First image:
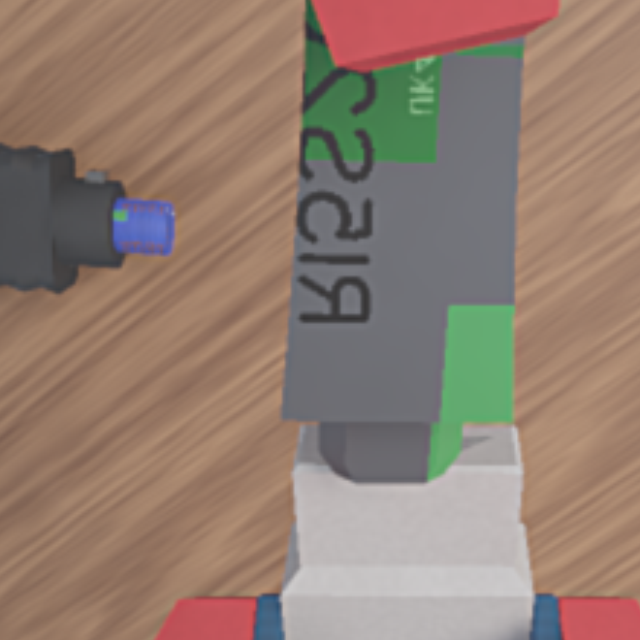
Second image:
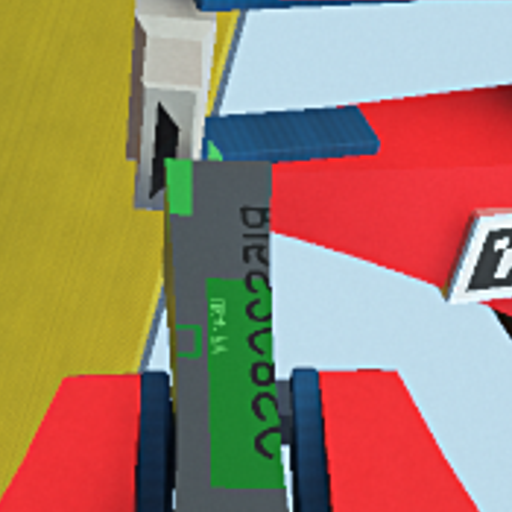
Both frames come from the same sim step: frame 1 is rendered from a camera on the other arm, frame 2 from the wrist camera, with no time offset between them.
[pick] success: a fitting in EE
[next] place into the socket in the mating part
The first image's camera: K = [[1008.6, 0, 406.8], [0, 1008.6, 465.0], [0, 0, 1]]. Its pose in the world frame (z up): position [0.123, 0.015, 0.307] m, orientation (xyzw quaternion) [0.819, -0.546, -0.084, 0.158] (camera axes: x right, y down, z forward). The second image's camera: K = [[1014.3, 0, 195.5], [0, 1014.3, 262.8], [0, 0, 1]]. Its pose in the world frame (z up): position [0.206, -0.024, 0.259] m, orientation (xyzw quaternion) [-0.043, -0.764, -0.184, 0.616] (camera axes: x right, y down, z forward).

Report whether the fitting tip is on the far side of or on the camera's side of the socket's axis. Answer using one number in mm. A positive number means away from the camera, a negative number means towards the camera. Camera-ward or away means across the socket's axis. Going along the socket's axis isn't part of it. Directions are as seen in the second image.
1.7
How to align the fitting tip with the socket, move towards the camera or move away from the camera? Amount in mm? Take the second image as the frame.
Towards, 1.7 mm
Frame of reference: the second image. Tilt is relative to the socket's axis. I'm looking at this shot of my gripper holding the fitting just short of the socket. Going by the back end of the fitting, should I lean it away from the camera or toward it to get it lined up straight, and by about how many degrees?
Away from the camera, 3°
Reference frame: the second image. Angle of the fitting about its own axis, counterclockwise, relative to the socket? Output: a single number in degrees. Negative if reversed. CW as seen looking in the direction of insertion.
3
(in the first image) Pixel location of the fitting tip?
(389, 479)
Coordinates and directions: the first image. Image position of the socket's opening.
(408, 444)
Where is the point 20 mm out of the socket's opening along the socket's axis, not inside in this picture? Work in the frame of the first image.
(408, 190)
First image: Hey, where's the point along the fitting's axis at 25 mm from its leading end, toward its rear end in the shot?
(405, 130)
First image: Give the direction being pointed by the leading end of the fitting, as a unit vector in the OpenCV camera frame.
[-0.05, 0.80, 0.60]
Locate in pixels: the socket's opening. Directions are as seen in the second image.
(165, 153)
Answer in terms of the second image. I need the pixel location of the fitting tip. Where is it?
(213, 171)
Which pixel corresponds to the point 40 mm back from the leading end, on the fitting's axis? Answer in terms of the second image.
(223, 461)
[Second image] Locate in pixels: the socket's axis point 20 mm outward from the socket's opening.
(157, 279)
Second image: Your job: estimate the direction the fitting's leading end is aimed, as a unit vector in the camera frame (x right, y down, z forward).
[-0.01, -0.64, 0.77]
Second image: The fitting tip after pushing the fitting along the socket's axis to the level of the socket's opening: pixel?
(213, 166)
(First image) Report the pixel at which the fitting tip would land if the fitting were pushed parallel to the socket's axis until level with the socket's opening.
(389, 487)
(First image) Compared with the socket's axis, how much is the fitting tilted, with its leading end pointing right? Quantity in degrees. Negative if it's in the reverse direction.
-3
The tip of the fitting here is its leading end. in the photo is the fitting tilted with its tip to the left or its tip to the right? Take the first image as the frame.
left
